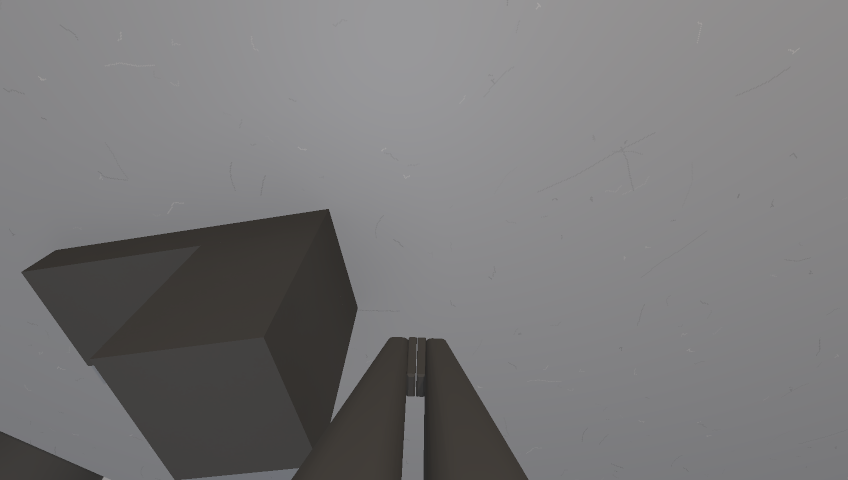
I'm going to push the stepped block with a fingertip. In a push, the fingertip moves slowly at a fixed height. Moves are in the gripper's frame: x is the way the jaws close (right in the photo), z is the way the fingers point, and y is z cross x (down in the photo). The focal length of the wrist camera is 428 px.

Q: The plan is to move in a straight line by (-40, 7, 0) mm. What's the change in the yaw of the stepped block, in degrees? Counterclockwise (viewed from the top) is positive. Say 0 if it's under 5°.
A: 0
